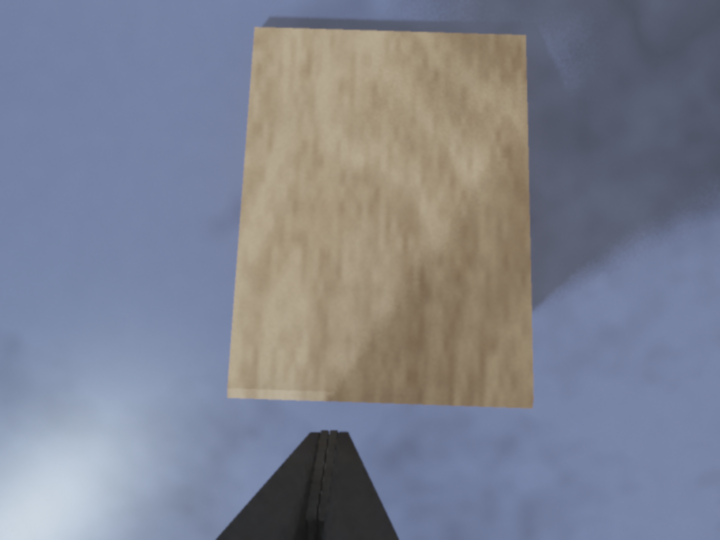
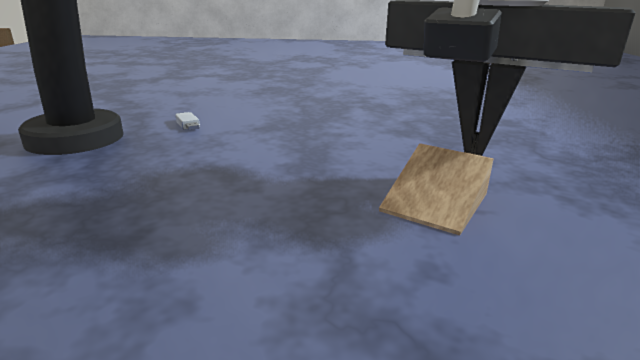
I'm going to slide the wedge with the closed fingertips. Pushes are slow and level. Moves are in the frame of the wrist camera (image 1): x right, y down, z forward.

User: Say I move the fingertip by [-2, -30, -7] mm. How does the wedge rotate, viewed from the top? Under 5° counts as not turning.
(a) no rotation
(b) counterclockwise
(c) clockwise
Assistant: c

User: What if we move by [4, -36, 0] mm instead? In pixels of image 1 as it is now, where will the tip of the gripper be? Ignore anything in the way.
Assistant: [347, 291]

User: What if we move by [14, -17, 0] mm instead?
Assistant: [390, 372]
